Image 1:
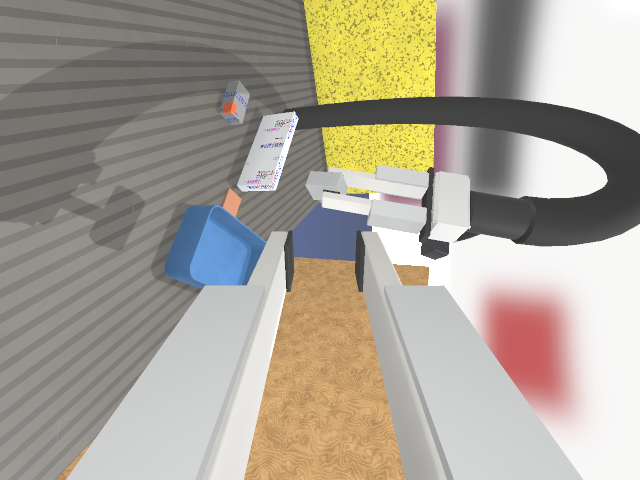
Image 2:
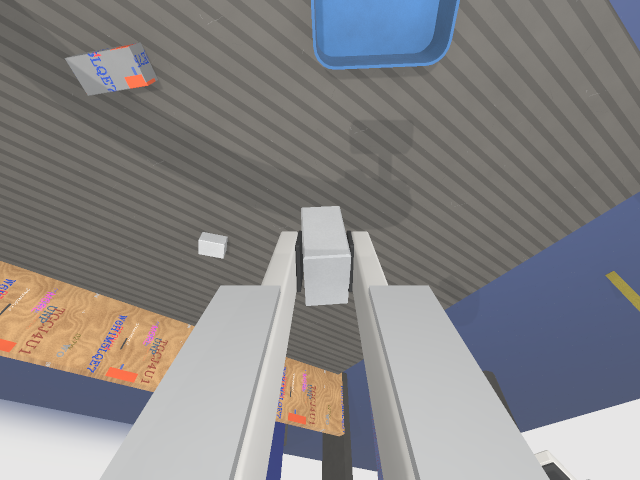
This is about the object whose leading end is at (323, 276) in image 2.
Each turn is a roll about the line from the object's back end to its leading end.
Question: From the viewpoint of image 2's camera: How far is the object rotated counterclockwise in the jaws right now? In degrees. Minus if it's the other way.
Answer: 5
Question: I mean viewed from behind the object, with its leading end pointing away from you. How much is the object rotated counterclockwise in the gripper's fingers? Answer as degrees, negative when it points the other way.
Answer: 5
